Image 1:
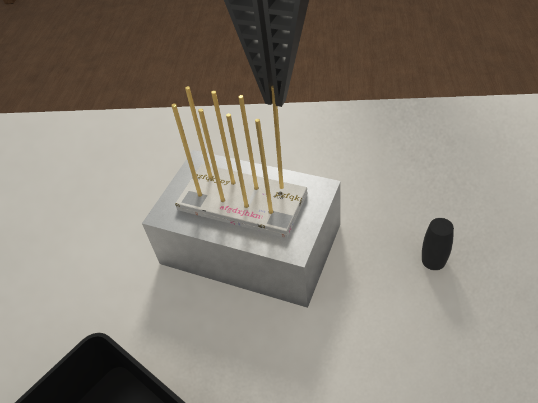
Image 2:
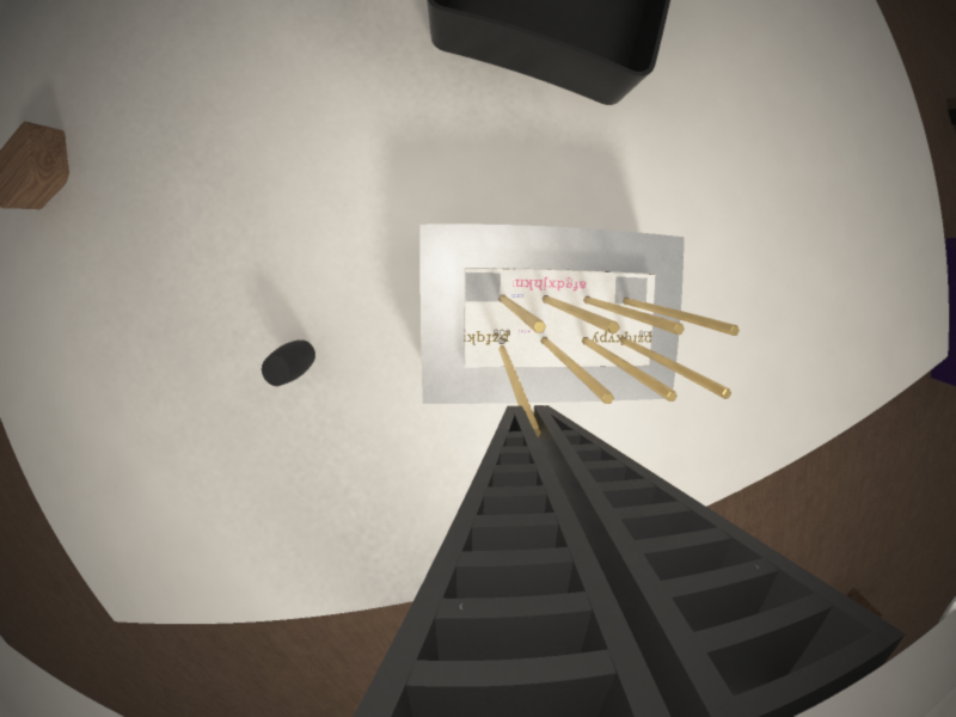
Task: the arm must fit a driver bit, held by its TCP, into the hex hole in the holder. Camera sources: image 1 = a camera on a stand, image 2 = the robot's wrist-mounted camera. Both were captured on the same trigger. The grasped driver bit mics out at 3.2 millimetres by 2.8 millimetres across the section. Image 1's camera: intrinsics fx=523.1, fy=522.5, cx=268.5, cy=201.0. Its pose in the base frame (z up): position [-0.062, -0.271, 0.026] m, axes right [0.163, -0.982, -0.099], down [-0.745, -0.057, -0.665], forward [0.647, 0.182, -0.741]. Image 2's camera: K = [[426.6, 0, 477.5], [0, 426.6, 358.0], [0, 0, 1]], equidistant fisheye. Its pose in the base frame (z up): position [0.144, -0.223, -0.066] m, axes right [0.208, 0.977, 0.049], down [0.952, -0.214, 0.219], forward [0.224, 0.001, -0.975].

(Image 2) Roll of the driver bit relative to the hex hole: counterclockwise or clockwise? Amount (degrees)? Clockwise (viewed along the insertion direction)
Hard to tell from this view: somewhere between 16° clockwise and 21° counterclockwise. I'd look again from closer, or from another side.

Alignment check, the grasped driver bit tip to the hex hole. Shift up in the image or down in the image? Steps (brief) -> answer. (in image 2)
Tip at [502, 348], hex hole at [502, 340]
Gap along the axis ≈ 2.9 mm
Pushed straight in, it lands at [501, 347]
Its miss has a component of 6.7 px down in the image
Scale that way ≈ 2.35 px/mm
Offset = 6.7 / 2.35 = 2.9 mm
So: up

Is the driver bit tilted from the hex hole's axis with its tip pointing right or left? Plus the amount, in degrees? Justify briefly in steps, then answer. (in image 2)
Tip at [502, 348]
50 mm back along its center line: [517, 387]
If it were straight, that would be at [519, 381]
The difference has a component of 2.3 px left
At about 3.31 px/mm, that's 2.3 / 3.31 = 0.7 mm
Its back end leans asin(0.7 / 50) = 1° that way, so its tip points right
So: right, 1°

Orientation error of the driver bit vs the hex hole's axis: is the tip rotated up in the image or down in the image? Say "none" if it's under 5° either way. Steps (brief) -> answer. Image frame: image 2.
Tip at [502, 348]
50 mm back along its center line: [517, 387]
If it were straight, that would be at [519, 381]
The difference has a component of 5.3 px down in the image
At about 3.22 px/mm, that's 5.3 / 3.22 = 1.6 mm
Its back end leans asin(1.6 / 50) = 2° that way, so its tip points up in the image
So: none
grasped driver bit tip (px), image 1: [281, 187]
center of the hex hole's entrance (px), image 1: [280, 193]
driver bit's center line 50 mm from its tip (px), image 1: [277, 131]
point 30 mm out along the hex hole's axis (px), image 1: [276, 162]
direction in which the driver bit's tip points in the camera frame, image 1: [0.07, 0.68, 0.73]
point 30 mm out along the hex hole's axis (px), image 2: [511, 356]
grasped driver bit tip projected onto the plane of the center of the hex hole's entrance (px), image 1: [281, 190]

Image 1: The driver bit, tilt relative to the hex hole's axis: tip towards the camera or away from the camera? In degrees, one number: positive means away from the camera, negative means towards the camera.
-1

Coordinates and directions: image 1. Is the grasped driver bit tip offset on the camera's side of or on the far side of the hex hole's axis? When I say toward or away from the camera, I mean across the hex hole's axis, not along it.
far side

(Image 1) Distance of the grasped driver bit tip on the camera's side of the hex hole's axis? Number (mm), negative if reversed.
-2.5
